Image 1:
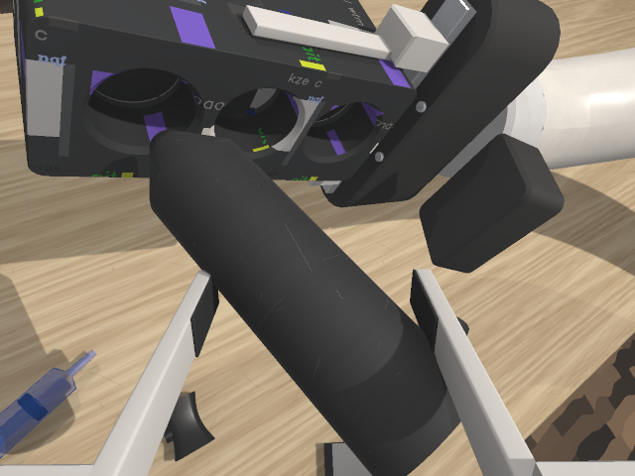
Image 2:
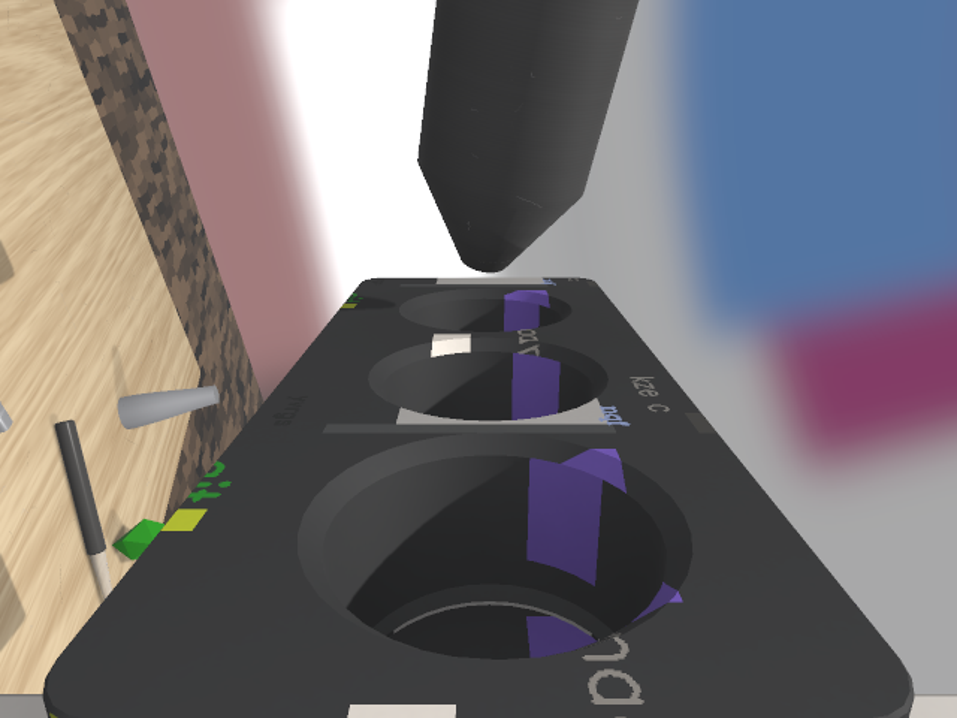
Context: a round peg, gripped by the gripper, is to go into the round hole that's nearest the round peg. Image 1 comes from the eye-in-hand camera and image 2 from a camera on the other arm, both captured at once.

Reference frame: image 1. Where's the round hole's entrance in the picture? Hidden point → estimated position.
(146, 115)

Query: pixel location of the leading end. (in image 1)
(163, 142)

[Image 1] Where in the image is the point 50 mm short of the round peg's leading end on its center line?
(263, 252)

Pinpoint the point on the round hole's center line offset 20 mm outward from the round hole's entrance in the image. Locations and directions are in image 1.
(159, 164)

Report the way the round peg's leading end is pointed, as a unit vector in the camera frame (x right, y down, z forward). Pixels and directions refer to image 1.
[-0.66, -0.67, 0.32]

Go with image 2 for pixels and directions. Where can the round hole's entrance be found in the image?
(485, 307)

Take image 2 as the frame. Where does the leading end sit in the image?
(483, 260)

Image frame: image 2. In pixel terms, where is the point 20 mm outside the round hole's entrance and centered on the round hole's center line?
(485, 211)

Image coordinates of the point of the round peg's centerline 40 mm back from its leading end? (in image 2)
(526, 49)

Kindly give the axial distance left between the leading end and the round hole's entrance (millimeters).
10.7 mm

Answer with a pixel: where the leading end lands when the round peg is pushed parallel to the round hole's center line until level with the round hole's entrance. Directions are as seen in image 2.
(483, 311)

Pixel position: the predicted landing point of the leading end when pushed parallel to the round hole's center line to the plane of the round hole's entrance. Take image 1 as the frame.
(156, 117)

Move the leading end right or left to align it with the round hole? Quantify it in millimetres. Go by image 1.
left, 2.9 mm

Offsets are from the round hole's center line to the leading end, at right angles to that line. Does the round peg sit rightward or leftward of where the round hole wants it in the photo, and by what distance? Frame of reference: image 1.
Rightward, 2.9 mm

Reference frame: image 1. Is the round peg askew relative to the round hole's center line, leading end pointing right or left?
left

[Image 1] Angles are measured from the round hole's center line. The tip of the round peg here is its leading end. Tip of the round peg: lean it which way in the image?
Right

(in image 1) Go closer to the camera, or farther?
Closer.

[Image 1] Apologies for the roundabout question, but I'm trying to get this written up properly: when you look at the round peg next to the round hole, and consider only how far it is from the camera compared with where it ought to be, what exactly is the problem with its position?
It's too far from the camera
